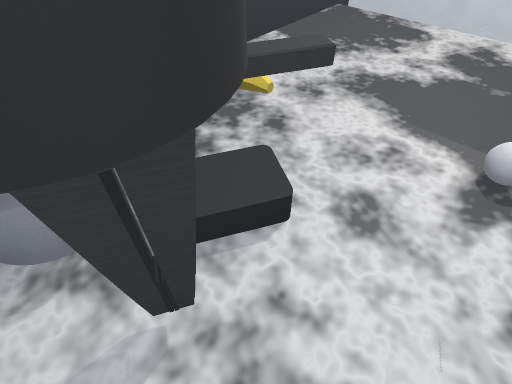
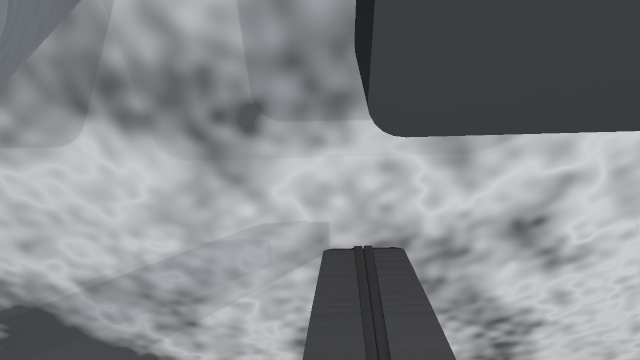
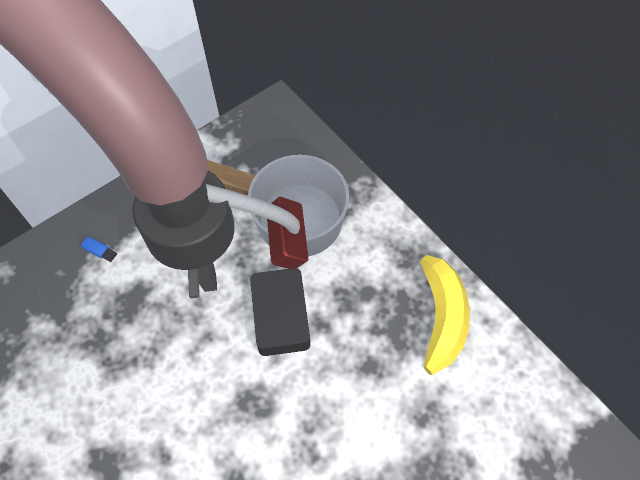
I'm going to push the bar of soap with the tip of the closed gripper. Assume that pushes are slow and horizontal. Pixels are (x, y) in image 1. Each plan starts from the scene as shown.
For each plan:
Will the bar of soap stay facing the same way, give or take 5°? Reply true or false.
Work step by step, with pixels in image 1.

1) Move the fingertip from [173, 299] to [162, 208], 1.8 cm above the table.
Center of mass: [222, 192]
Looking along the push, its line passes 4.0 cm left of the center of mass.
Pushing on the left turns it clockwise.
Answer: false

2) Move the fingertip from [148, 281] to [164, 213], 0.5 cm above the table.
Center of mass: [222, 192]
Looking along the push, its line passes 3.9 cm left of the center of mass.
Pushing on the left turns it clockwise.
Answer: false

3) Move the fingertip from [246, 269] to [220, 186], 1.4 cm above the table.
Center of mass: [222, 192]
The line of the push goes through the center of mass.
That leaves almost no lever to turn it.
Answer: true

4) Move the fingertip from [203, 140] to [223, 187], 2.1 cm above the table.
Center of mass: [222, 192]
Looking along the push, its line passes 0.1 cm left of the center of mass.
That leaves almost no lever to turn it.
Answer: true

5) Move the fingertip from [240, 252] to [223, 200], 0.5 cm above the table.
Center of mass: [222, 192]
The line of the push goes through the center of mass.
That leaves almost no lever to turn it.
Answer: true
